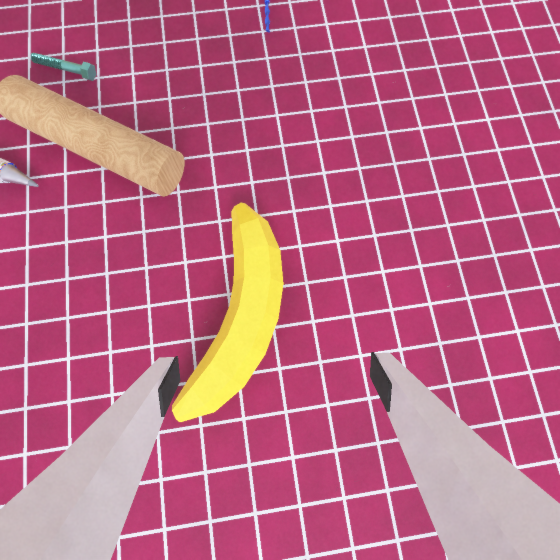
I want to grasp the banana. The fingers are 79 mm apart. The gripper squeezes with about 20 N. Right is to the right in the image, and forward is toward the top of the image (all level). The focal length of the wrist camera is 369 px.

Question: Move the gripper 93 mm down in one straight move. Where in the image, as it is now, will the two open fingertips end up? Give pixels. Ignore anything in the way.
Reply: (215, 369) and (335, 366)

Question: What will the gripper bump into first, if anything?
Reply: The banana
